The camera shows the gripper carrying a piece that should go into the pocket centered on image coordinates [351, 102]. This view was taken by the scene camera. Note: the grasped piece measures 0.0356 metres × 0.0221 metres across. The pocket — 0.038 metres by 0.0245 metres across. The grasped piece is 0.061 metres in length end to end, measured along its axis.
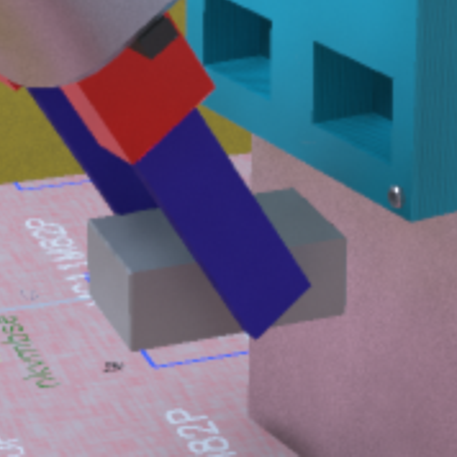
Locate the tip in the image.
(320, 249)
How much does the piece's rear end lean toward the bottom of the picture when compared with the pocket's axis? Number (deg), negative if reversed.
-3.5
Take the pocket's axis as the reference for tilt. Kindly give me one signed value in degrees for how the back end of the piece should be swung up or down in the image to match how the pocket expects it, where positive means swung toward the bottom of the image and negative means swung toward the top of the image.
+3.5°
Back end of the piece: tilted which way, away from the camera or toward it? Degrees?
Away from the camera, 9.4°
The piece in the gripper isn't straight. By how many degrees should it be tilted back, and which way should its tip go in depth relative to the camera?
9.4°, tip away from the camera
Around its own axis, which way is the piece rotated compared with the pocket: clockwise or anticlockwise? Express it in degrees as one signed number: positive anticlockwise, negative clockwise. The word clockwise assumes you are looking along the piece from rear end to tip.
-1.4
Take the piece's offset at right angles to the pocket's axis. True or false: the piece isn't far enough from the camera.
False
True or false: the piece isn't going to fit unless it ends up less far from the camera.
True
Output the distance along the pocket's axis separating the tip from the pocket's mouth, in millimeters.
10.7 mm
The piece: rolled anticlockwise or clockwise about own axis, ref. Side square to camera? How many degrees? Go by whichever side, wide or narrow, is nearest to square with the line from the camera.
clockwise, 26.5 degrees
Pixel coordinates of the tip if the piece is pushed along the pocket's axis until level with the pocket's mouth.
(353, 241)
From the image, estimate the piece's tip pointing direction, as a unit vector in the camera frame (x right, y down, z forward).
[0.93, -0.08, 0.37]
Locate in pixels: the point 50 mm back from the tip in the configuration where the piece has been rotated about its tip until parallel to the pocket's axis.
(160, 288)
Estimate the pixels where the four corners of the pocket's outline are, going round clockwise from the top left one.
(313, 40), (393, 78), (391, 166), (312, 124)
